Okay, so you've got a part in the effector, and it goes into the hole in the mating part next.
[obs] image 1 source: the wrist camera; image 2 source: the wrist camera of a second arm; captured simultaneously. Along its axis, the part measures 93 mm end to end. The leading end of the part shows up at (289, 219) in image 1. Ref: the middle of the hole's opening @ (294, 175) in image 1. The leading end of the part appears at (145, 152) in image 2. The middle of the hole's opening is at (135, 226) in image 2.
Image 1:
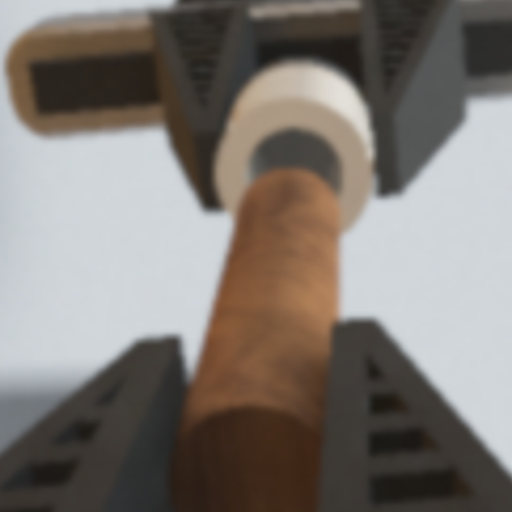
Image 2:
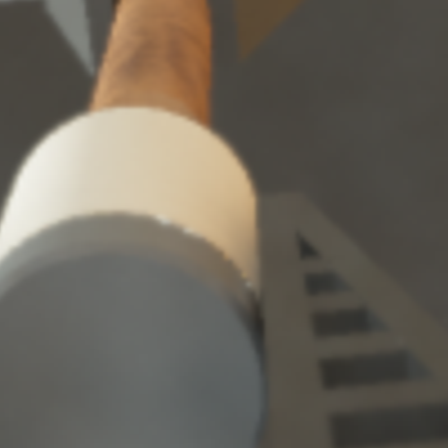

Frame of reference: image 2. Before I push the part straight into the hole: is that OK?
Yes. It's lined up and straight, so guide it straight in.
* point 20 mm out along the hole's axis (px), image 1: (290, 205)
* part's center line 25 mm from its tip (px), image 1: (282, 268)
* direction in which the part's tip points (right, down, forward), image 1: [-0.06, -0.37, 0.93]
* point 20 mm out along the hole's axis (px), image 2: (142, 169)
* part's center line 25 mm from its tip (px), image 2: (152, 100)
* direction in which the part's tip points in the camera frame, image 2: [0.06, 0.34, -0.94]
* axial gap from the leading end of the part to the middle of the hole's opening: 27.6 mm
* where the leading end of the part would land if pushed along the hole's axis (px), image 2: (135, 228)
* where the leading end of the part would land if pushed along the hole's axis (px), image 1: (295, 177)
